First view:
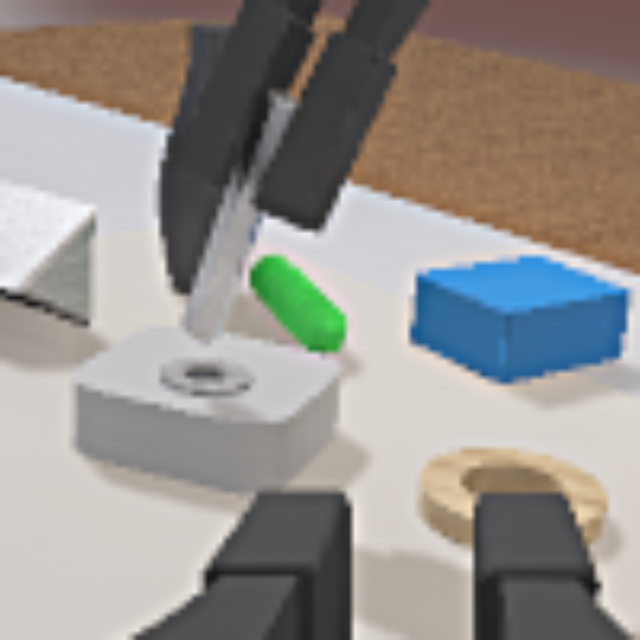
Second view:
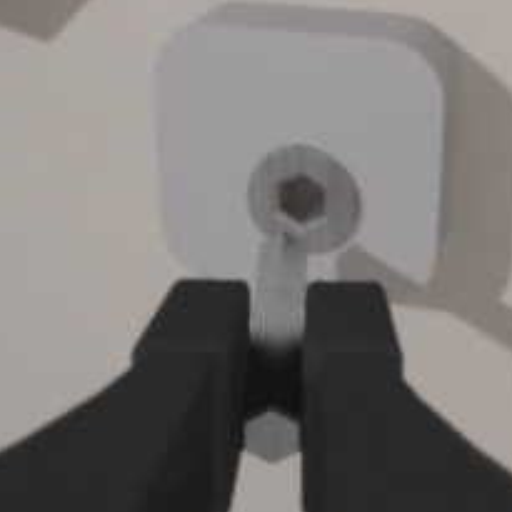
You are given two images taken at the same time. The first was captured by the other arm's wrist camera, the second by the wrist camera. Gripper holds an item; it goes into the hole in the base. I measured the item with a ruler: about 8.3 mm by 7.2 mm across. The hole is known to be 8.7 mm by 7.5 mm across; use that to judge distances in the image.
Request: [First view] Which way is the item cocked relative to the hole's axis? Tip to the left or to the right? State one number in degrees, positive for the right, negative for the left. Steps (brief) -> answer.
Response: Tip at [199, 333]
30 mm back along its center line: [249, 193]
If it were straight, that would be at [209, 181]
The difference has a component of 40.3 px to the right
At about 5.36 px/mm, that's 40.3 / 5.36 = 7.5 mm
Its tail end leans asin(7.5 / 30) = 14° that way, so its tip points to the left
Answer: -14

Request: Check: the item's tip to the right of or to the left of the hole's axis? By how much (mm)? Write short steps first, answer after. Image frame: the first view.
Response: Tip at [199, 333], hole at [206, 372]
Gap along the axis ≈ 9.6 mm
Pushed straight in, it lands at [197, 379]
Its miss has a component of 8.5 px to the left
Scale that way ≈ 5.08 px/mm
Offset = 8.5 / 5.08 = 1.7 mm
Answer: left, 1.7 mm

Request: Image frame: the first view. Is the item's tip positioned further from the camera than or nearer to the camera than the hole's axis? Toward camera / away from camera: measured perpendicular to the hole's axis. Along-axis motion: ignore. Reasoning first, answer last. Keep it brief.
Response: The first view: tip at [199, 333], hole at [206, 372]
The second view: tip at [284, 254], hole at [300, 202]
Let g be the gap along the axis, d the offset away from the first view's camera, and s the offset to the right in the first view
s ≈ -1.7 mm
In the first view it looks 7.5 mm out along the axis: 0.94 g + 0.35 d = 7.5
In the second view it looks 2.6 mm across the axis (right is positive): -0.83 d + 0.56 s = 2.6
Solving: g = 9.6 mm, d = -4.3 mm
Answer: nearer

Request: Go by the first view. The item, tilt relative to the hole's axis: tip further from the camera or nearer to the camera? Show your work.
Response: If it were straight, the item would be seen about 71° from end-on
It's seen about 67° from end-on
Its tail end leans 71 - 67 = 4° nearer to the camera, so its tip points further from the camera
Answer: further
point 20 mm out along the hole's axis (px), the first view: [212, 275]
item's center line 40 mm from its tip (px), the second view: [274, 393]
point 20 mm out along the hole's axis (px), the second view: [261, 257]
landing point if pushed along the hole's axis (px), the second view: [301, 228]

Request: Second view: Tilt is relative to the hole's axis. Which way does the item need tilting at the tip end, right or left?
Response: Right

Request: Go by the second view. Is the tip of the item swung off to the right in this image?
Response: No.
